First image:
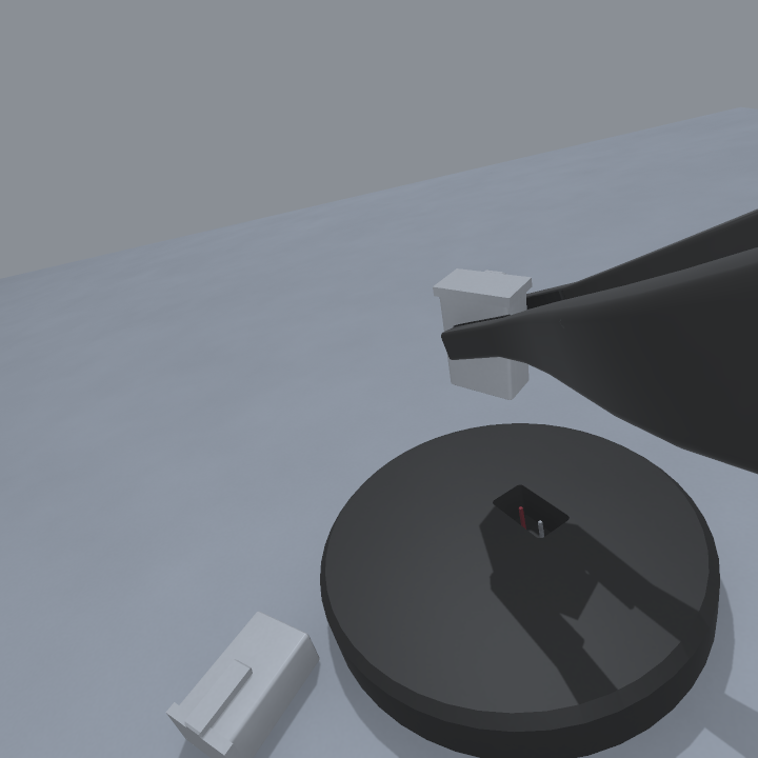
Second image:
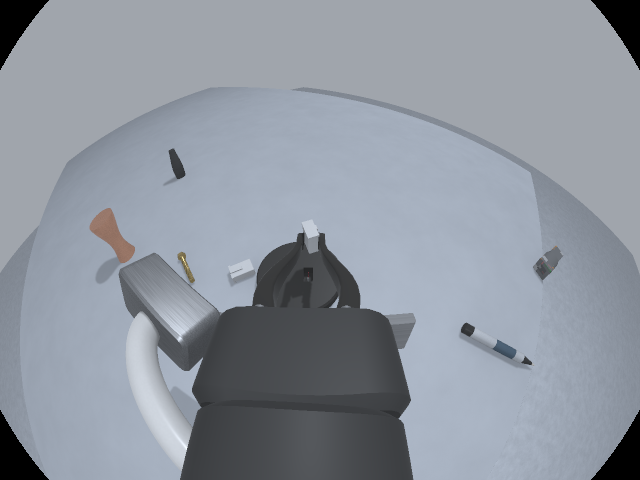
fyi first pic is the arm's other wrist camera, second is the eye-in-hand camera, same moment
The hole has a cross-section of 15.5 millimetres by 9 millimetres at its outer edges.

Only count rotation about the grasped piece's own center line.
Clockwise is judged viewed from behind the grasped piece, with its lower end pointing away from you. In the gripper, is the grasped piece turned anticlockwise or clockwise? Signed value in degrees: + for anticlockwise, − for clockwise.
21
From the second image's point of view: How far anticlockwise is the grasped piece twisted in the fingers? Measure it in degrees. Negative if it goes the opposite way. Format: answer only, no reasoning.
21
